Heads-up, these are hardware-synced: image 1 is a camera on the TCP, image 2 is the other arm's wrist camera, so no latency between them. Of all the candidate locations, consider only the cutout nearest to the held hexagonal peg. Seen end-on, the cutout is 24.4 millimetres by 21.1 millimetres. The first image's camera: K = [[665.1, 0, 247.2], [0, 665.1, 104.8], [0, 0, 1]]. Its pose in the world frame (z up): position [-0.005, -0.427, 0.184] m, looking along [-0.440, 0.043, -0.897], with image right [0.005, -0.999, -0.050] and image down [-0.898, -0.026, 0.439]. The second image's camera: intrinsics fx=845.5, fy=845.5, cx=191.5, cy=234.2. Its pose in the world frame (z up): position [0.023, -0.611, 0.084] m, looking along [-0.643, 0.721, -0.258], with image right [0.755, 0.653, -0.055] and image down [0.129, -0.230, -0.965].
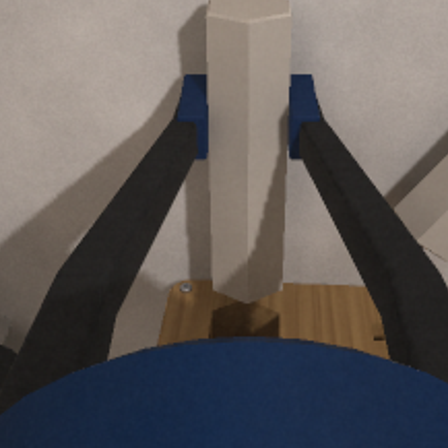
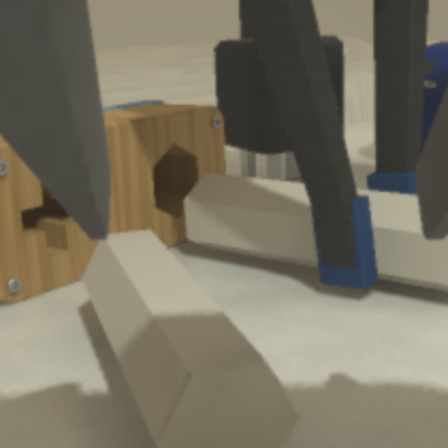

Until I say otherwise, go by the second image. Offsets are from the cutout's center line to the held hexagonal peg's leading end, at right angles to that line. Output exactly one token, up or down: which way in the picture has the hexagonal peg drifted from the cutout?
down
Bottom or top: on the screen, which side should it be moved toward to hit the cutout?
top
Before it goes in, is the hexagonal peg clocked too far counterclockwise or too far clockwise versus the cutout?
counterclockwise
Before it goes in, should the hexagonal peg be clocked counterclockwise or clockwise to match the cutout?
clockwise
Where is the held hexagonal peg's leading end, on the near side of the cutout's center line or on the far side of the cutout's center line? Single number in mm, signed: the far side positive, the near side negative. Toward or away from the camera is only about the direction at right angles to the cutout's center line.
+1.9
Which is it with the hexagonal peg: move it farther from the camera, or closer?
Move it closer to the camera, 1.9 mm.
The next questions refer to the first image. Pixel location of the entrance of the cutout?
(244,326)
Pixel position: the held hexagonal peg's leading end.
(247,277)
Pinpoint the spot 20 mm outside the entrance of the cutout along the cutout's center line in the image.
(244,274)
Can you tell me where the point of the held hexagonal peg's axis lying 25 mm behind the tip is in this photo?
(247,210)
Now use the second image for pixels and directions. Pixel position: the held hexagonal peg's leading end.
(206,210)
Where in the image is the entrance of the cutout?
(176,181)
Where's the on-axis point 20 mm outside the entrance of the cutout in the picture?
(226,187)
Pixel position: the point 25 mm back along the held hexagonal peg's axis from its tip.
(272,220)
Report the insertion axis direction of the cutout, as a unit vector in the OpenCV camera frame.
[-0.76, -0.13, 0.64]
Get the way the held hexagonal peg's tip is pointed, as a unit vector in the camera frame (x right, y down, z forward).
[-0.76, -0.13, 0.64]
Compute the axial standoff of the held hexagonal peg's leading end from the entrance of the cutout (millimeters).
12.0
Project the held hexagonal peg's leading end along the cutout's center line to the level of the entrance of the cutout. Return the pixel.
(177,206)
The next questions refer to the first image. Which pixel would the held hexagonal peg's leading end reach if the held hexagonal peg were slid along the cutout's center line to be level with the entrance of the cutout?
(247,307)
